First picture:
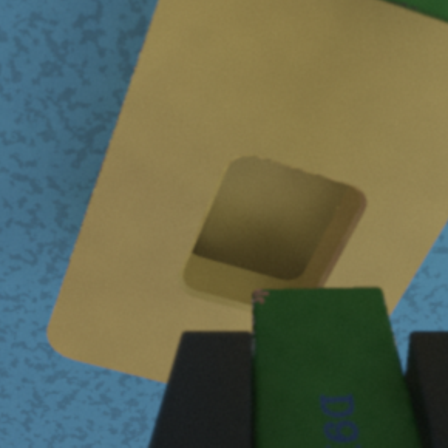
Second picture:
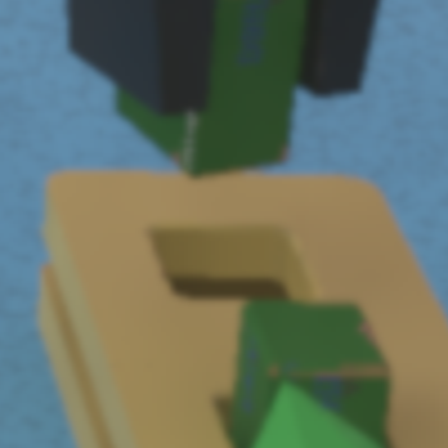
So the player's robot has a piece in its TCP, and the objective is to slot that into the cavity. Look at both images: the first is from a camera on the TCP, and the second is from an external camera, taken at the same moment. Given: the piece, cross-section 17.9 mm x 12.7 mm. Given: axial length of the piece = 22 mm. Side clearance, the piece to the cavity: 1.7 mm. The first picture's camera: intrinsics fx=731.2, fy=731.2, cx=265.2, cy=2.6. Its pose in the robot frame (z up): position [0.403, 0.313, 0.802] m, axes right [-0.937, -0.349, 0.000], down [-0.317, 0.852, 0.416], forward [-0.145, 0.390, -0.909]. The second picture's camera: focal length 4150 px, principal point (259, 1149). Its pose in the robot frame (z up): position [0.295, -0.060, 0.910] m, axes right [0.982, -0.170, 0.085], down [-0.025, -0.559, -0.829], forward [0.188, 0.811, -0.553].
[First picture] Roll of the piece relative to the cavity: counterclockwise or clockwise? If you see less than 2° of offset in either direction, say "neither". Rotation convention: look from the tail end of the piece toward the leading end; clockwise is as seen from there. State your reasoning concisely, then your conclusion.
Across its leading end, its midline runs from (260, 355) to (369, 352)
Matched to the cavity, that would run from (263, 340) to (365, 367)
So it's rolled about 20° counterclockwise
Answer: counterclockwise

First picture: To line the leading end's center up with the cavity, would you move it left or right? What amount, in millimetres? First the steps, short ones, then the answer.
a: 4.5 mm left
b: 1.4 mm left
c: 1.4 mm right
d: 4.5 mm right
Leading end at (315, 353), cavity at (269, 243)
Gap along the axis ≈ 13.9 mm
Pushed straight in, it lands at (307, 253)
Its miss has a component of 38.0 px right
Scale that way ≈ 8.5 px/mm
Offset = 38.0 / 8.5 = 4.5 mm
Answer: a

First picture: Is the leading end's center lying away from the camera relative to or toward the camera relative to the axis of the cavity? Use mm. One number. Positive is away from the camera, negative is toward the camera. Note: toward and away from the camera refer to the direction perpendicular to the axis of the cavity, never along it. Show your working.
The first picture: leading end at (315, 353), cavity at (269, 243)
The second picture: leading end at (200, 140), cavity at (232, 261)
Let g be the gap along the axis, d the offset away from the first picture's camera, and s the offset to the right in the first picture
s ≈ 4.5 mm
In the first picture it looks 10.6 mm out along the axis: 0.68 g + 0.73 d - 0.03 s = 10.6
In the second picture it looks 12.5 mm out along the axis: 0.93 g + 0.3 d - 0.21 s = 12.5
Solving: g = 13.9 mm, d = 1.8 mm
Answer: 1.8

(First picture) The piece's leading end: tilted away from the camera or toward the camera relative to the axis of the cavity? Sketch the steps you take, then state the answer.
If it were straight, the piece would be seen about 50° from end-on
It's seen about 46° from end-on
Its tail end leans 50 - 46 = 4° toward the camera, so its leading end points away from the camera
Answer: away
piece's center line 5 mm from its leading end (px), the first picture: (320, 395)
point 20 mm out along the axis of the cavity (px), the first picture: (270, 398)
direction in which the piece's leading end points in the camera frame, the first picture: [-0.03, -0.34, 0.94]
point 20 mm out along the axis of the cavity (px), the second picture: (247, 86)
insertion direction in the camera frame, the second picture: [-0.09, 0.83, 0.55]
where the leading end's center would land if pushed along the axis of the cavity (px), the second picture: (190, 260)
